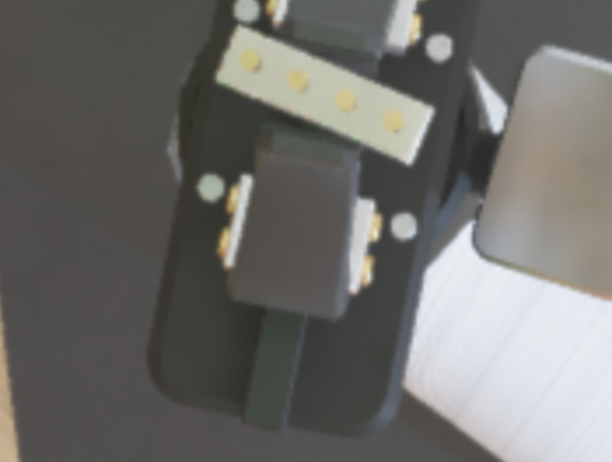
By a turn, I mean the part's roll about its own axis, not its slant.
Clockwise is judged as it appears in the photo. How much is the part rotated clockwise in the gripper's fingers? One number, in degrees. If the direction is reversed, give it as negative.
12

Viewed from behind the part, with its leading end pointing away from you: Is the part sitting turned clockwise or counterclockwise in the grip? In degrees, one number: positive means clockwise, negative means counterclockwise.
-12

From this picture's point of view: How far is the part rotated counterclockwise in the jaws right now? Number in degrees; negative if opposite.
-12

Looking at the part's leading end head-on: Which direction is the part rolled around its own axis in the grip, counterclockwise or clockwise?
clockwise
